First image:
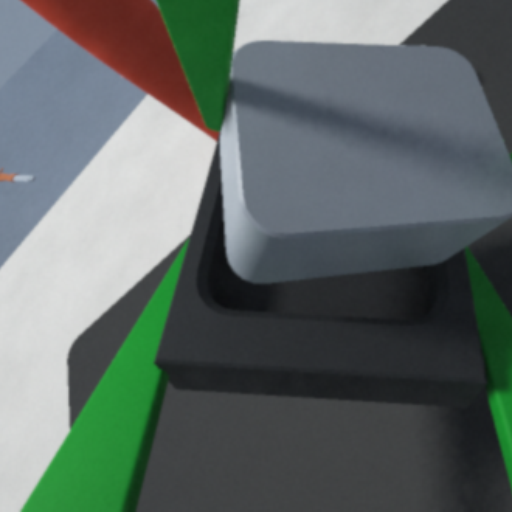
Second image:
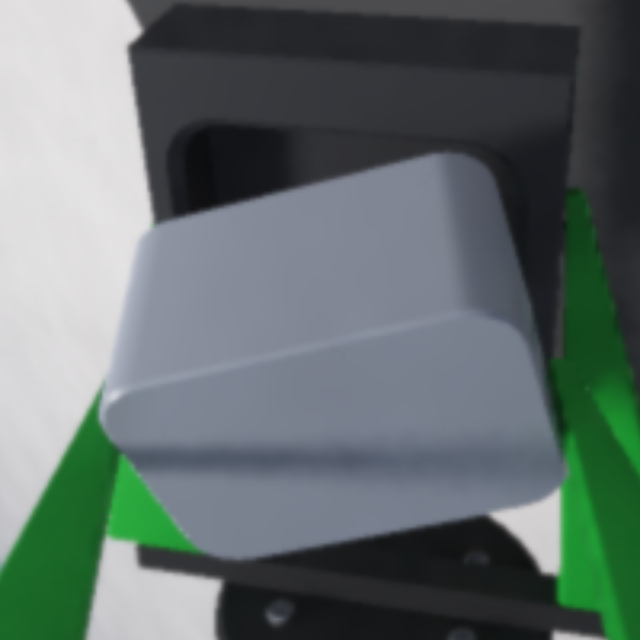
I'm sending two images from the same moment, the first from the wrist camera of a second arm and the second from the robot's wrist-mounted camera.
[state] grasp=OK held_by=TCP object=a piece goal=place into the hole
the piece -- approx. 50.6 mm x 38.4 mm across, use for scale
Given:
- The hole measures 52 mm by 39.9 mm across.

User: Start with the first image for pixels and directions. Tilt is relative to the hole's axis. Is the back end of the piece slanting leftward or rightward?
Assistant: It slants rightward.
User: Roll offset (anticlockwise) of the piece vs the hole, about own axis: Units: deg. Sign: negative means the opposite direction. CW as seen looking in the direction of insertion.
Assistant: 14
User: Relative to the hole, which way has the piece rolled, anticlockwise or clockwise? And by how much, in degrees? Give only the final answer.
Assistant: 14° anticlockwise
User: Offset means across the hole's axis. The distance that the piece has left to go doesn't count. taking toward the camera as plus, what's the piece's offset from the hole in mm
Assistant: -3 mm
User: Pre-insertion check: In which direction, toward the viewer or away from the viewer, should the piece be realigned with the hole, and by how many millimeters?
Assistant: Toward the viewer, 3 mm
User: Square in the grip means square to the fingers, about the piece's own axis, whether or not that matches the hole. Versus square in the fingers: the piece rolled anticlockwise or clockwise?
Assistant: anticlockwise
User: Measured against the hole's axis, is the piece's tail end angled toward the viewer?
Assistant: yes
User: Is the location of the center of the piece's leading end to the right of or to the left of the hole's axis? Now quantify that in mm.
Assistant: 3 mm right
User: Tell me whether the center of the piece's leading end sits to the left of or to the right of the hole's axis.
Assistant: right
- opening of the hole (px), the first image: (324, 228)
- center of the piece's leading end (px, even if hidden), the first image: (336, 188)
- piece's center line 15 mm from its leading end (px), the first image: (356, 157)
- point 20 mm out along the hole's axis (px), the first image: (324, 177)
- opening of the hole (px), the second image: (342, 253)
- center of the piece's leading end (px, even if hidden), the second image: (338, 284)
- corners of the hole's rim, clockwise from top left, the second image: (172, 126), (517, 156), (505, 376), (199, 333)
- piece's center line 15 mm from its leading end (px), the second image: (340, 367)
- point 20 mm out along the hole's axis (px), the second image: (306, 335)
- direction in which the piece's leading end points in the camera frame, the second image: [-0.02, -0.60, 0.80]
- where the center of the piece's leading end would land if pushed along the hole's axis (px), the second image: (358, 238)
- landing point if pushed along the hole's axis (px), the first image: (336, 217)
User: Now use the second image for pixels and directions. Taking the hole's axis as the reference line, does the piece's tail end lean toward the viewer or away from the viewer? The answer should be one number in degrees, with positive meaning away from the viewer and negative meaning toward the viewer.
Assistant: 4
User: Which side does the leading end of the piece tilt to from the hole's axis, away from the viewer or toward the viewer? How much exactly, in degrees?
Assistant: 4° toward
